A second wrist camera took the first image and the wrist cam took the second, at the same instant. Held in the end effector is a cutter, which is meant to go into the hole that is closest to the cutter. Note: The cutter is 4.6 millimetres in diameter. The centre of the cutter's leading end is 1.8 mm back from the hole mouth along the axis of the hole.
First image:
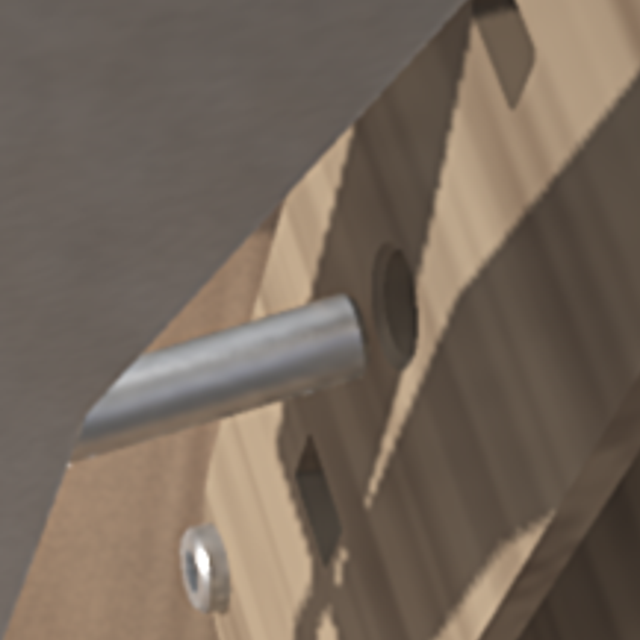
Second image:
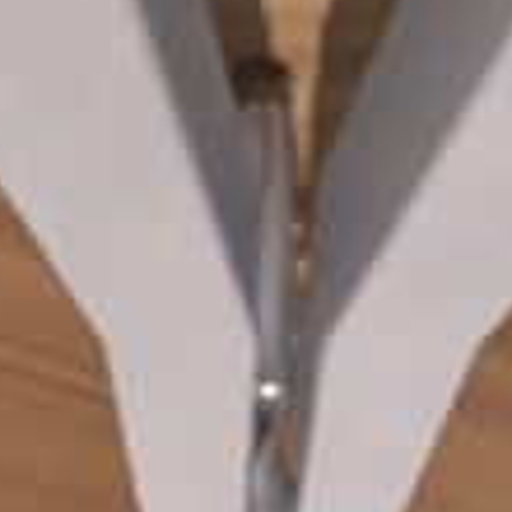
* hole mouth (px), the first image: [394, 307]
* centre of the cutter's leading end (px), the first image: [359, 333]
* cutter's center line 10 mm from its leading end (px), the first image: [175, 388]
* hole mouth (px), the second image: [258, 85]
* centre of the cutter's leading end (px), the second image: [264, 111]
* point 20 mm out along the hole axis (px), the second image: [262, 293]
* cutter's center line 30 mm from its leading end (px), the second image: [270, 455]
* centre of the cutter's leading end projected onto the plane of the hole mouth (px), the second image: [264, 93]
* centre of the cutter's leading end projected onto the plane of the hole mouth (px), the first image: [393, 326]

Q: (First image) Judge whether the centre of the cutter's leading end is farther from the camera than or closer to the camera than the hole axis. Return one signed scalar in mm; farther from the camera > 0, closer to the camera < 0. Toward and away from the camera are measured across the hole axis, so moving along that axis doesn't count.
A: 0.5

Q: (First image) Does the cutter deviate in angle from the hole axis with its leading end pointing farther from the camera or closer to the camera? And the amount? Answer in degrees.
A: closer, 7°

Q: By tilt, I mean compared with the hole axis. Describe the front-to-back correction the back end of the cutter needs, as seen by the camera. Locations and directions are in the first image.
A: Leaning toward the camera

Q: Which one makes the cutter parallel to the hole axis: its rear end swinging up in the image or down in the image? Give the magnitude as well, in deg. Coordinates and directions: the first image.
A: up, 5°

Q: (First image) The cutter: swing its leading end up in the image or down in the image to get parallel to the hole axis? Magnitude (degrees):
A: down, 5°

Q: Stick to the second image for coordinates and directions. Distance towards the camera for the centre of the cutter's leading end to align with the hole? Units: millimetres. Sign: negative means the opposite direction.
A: 1.0

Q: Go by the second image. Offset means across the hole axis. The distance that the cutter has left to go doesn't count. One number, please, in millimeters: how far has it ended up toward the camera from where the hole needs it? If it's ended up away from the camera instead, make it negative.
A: -1.0 mm
